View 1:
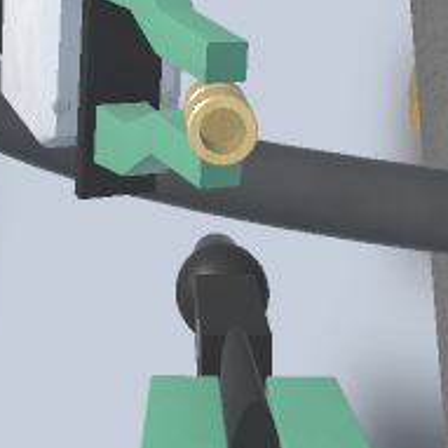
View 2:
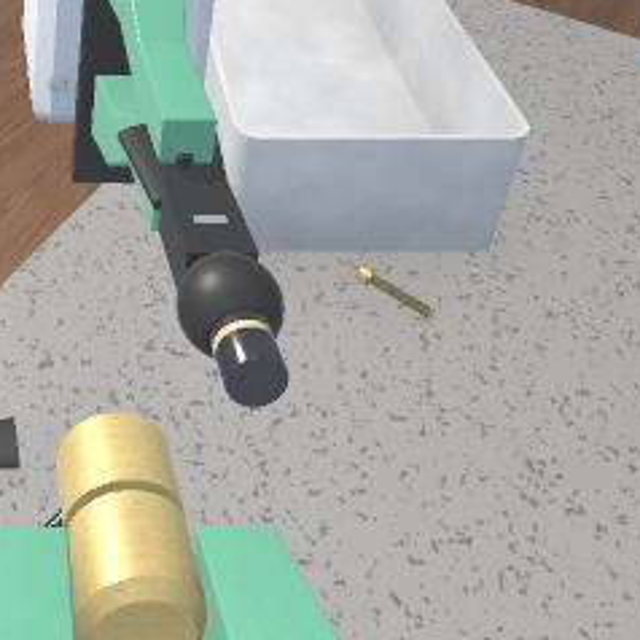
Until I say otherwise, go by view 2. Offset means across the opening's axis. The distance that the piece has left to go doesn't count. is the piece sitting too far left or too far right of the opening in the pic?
too far right
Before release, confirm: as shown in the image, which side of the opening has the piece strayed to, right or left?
Right
